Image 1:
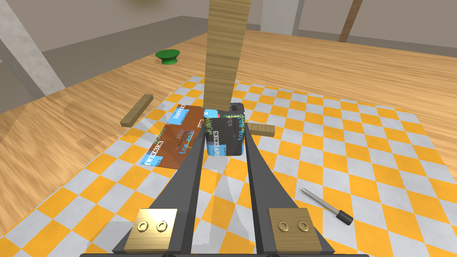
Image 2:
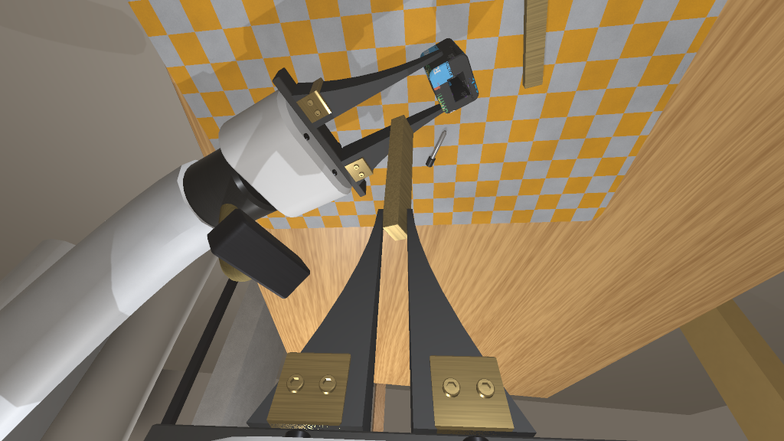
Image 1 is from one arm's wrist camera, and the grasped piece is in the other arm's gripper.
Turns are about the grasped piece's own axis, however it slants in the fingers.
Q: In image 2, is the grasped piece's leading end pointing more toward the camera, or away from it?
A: away
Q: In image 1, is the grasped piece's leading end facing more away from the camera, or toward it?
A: away
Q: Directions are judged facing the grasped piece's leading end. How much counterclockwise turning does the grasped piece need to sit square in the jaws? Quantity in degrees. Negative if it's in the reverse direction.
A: 25
